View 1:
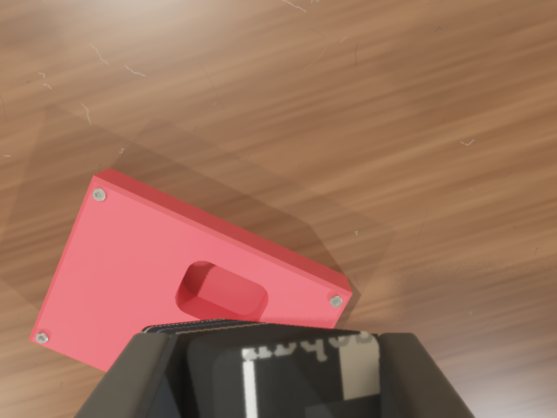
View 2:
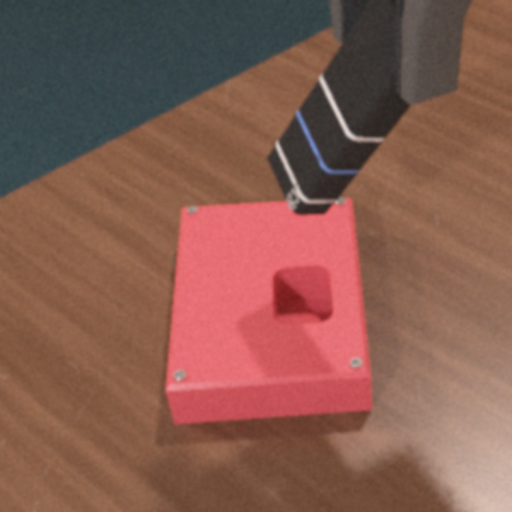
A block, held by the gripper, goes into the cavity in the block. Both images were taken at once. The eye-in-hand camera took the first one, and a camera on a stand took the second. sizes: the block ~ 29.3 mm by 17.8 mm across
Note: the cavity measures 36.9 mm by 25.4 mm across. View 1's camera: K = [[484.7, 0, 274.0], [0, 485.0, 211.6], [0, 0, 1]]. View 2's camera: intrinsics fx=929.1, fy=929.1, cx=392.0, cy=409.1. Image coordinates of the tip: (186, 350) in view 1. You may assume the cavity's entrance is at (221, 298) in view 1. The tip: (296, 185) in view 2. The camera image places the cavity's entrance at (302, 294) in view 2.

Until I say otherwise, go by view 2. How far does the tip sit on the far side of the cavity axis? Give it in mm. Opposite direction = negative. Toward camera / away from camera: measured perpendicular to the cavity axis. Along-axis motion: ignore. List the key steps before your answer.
View 2: tip at (296, 185), cavity at (302, 294)
View 1: tip at (186, 350), cavity at (221, 298)
Let g be the gap along the axis, d the offset away from view 2's camera, and s the offset to the right in view 2
s ≈ 2.1 mm
In view 2 it looks 42.3 mm out along the axis: 0.75 g + 0.67 d = 42.3
In view 1 it looks -6.8 mm across the axis (right is positive): -0.99 d + 0.16 s = -6.8
Solving: g = 50.0 mm, d = 7.2 mm
So: 7.2
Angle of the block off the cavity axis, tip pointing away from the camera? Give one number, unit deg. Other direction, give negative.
13
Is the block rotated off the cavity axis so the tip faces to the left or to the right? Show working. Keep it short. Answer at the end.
Tip at (296, 185)
50 mm back along its center line: (361, 96)
If it were straight, that would be at (285, 65)
The difference has a component of 72.2 px to the right
At about 2.85 px/mm, that's 72.2 / 2.85 = 25.3 mm
Its back end leans asin(25.3 / 50) = 30° that way, so its tip points to the left
So: left
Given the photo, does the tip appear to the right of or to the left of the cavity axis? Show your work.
Tip at (296, 185), cavity at (302, 294)
Gap along the axis ≈ 50.3 mm
Pushed straight in, it lands at (306, 282)
Its miss has a component of 4.9 px to the right
Scale that way ≈ 2.34 px/mm
Offset = 4.9 / 2.34 = 2.1 mm
So: right
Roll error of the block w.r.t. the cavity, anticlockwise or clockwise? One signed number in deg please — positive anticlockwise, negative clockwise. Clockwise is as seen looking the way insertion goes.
26
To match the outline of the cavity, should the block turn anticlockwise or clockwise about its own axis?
clockwise
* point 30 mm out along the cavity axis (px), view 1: (213, 333)
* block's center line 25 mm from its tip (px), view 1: (206, 358)
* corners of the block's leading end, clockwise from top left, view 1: (139, 327), (227, 318), (231, 371), (141, 384)
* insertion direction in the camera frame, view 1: [0.00, -0.24, 0.97]
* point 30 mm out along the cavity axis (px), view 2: (296, 238)
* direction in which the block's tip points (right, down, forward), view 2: [-0.53, 0.45, 0.72]
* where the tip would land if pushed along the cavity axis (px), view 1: (207, 288)
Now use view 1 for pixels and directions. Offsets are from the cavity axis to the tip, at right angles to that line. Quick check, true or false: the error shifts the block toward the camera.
True
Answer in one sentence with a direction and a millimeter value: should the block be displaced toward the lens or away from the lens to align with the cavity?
It should be displaced 2.9 mm away from the lens.
